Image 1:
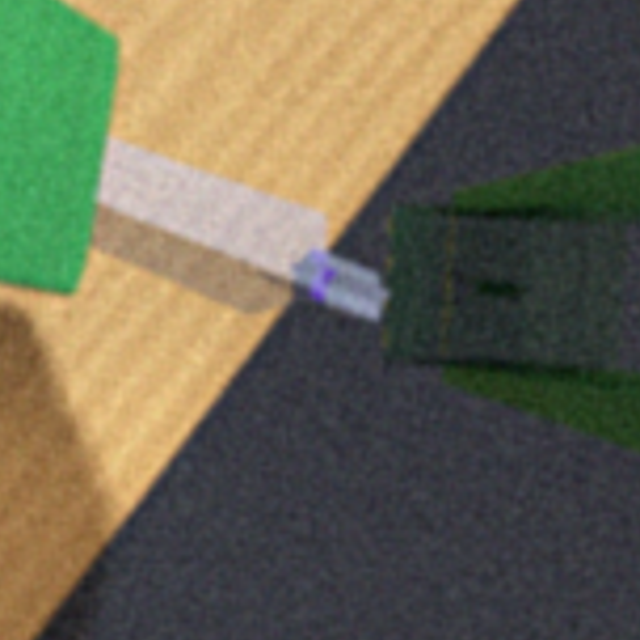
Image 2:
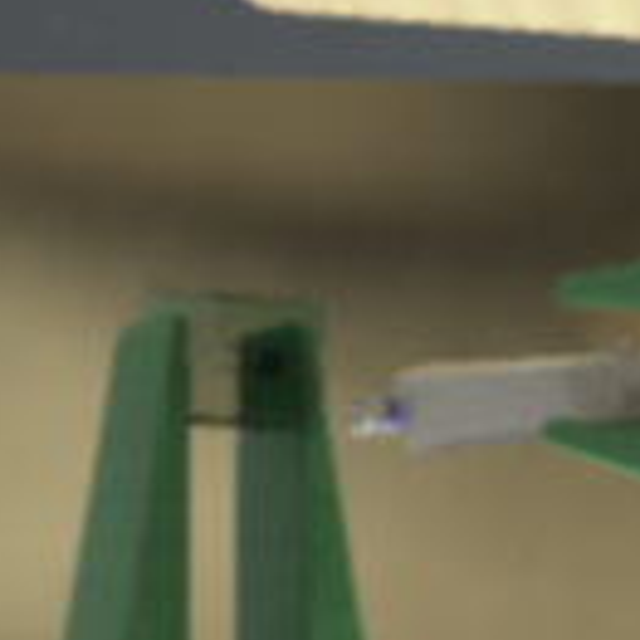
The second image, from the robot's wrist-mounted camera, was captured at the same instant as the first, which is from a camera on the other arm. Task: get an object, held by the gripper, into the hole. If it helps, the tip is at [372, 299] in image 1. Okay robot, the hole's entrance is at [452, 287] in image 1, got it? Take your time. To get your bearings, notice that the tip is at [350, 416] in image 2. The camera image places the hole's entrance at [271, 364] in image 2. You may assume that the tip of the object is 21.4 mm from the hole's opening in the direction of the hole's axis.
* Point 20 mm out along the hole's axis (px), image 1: [336, 281]
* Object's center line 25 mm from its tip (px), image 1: [148, 211]
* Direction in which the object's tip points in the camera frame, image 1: [0.72, 0.24, 0.65]
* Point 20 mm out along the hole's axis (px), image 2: [357, 373]
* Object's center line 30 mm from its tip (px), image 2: [568, 394]
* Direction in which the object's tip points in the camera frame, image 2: [-0.73, 0.08, 0.68]
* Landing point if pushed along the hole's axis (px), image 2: [259, 402]
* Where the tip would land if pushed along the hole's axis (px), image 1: [494, 303]
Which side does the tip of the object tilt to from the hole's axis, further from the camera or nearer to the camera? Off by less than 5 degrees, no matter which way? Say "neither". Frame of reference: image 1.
Nearer
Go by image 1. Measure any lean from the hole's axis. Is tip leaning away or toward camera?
toward
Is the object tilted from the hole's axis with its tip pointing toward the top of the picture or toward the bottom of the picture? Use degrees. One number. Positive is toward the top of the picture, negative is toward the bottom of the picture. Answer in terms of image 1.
-13
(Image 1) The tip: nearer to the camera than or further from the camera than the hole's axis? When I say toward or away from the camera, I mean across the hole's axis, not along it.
Nearer
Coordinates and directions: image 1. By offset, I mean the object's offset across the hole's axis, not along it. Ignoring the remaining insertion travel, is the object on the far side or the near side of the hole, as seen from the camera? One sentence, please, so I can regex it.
It is on the near side.
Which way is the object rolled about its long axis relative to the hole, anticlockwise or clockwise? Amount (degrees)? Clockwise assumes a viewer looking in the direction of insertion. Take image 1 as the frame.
Hard to tell from this view: somewhere between 7 degrees anticlockwise and 35 degrees anticlockwise. A closer look or another angle would help.
